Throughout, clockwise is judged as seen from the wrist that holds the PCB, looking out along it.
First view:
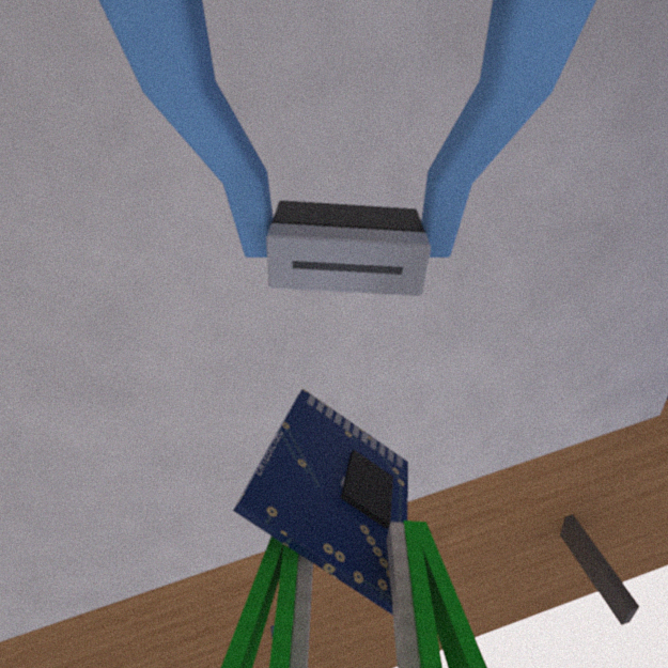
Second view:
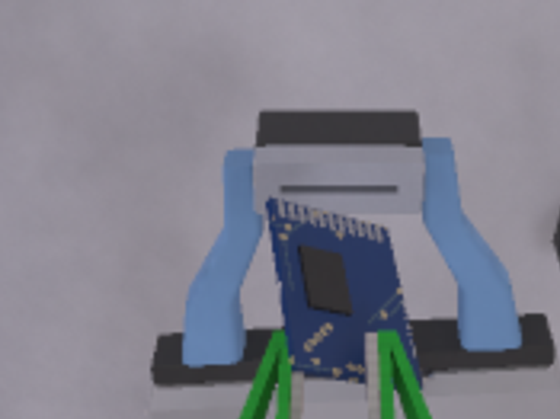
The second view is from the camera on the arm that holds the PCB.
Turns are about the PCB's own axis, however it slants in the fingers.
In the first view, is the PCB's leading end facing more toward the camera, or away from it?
away

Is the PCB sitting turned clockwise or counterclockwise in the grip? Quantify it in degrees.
clockwise, 32 degrees
